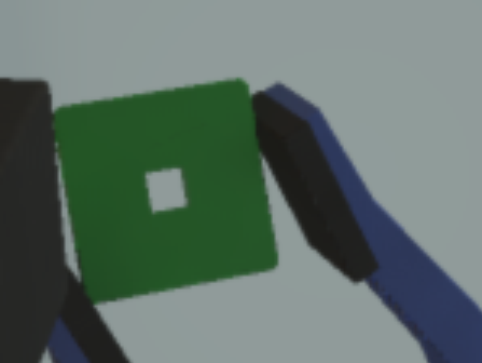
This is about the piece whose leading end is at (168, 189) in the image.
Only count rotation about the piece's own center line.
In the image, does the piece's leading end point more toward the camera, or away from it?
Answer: toward
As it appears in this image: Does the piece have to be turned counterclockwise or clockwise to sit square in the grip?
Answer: counterclockwise
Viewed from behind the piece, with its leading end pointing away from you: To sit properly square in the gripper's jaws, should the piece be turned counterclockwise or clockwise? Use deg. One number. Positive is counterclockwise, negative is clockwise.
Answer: -23
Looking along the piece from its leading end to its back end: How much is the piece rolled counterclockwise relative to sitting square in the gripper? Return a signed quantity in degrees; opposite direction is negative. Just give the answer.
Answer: -23
